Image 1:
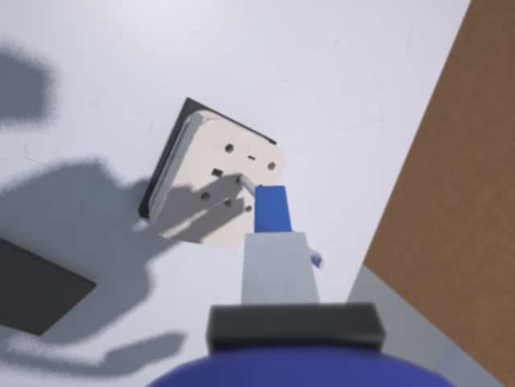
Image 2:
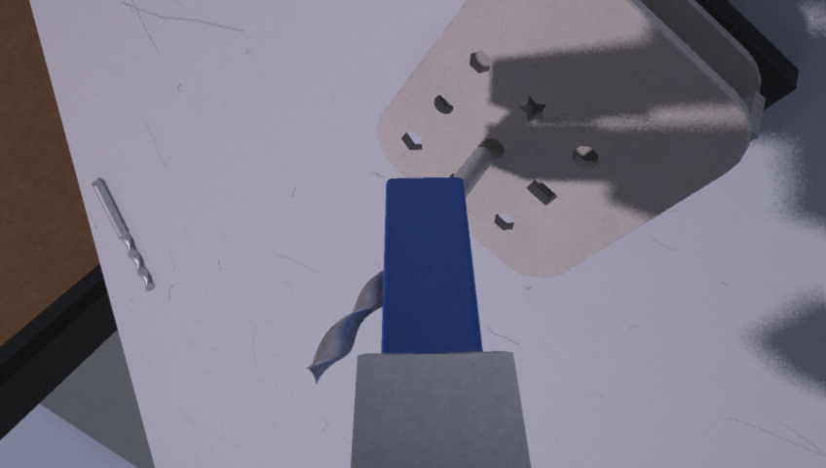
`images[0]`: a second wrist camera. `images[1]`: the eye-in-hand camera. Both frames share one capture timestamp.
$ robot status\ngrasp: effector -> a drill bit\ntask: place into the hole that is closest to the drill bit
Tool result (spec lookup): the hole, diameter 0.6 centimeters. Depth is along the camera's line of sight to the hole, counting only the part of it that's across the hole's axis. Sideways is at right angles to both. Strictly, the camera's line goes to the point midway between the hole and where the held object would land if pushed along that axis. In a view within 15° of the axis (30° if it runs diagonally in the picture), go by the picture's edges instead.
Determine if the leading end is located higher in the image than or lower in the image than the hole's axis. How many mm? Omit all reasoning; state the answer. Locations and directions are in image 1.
3 mm higher

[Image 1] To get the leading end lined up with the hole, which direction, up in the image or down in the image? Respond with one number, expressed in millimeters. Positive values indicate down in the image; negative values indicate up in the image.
3

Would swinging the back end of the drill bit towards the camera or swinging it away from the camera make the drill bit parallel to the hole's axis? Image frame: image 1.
Towards

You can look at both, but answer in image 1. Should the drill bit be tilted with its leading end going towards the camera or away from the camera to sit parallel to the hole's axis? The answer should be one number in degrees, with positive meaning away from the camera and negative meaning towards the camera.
3

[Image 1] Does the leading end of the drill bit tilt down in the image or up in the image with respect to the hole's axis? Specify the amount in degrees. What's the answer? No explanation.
2° up

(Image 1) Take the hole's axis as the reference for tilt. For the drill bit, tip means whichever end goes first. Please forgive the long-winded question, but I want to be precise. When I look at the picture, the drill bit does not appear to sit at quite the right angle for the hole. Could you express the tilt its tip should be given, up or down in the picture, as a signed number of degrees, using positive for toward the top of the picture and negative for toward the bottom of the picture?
-2°
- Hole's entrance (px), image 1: (239, 181)
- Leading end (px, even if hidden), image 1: (243, 178)
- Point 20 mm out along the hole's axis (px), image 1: (254, 195)
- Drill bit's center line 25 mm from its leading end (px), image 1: (262, 199)
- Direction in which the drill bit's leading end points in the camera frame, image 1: [-0.46, -0.50, 0.73]
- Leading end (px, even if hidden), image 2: (483, 155)
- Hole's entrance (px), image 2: (493, 148)
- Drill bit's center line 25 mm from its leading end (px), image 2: (442, 208)
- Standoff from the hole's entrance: 1 mm
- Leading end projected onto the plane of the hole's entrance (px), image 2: (485, 152)
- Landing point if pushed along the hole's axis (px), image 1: (242, 177)

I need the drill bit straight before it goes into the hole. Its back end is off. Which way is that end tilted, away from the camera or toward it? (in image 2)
Toward the camera.

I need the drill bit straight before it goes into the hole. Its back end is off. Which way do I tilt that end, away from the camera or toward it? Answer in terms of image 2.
Away from the camera.
